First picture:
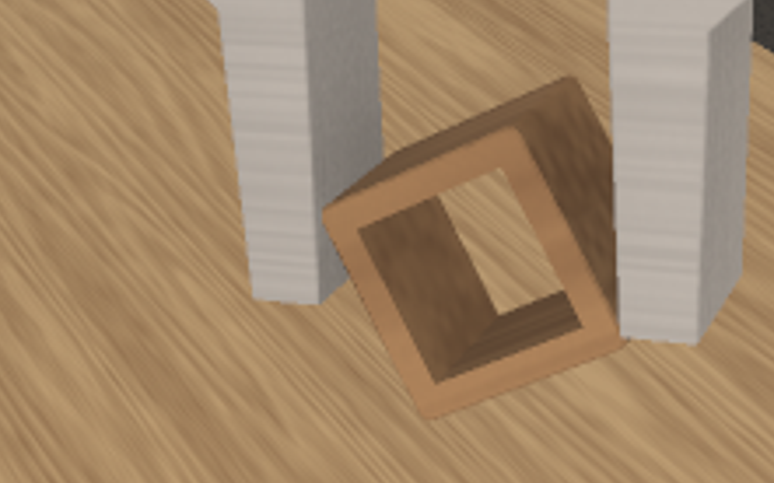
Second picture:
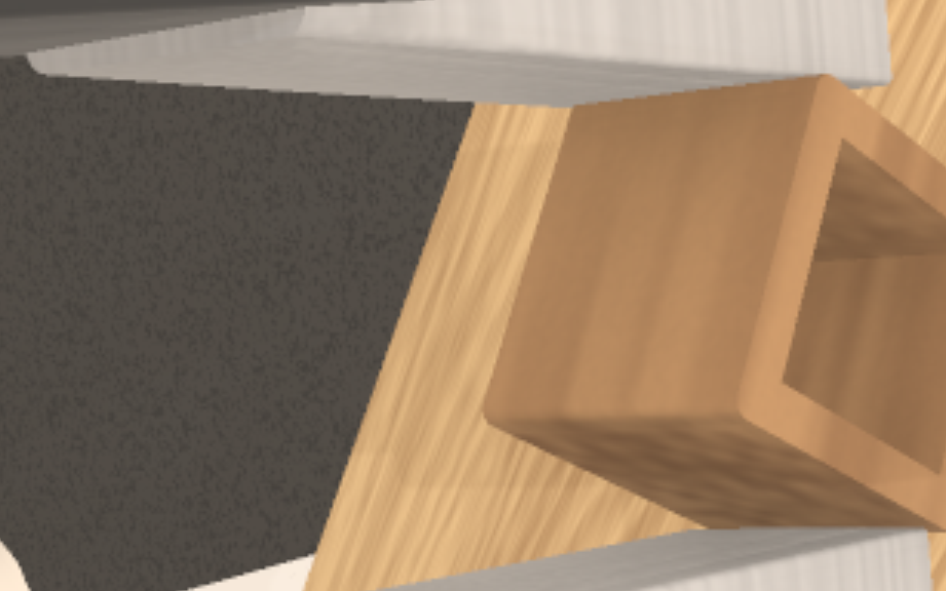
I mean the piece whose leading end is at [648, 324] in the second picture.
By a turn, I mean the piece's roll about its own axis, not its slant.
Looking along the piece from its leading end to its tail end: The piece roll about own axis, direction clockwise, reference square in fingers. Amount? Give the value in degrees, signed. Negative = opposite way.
-26.3
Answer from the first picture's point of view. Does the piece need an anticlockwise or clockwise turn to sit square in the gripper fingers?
clockwise
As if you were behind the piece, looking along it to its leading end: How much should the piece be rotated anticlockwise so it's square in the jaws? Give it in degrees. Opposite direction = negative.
26.3
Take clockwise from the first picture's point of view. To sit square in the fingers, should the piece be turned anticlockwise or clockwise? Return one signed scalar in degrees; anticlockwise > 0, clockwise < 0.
-26.3
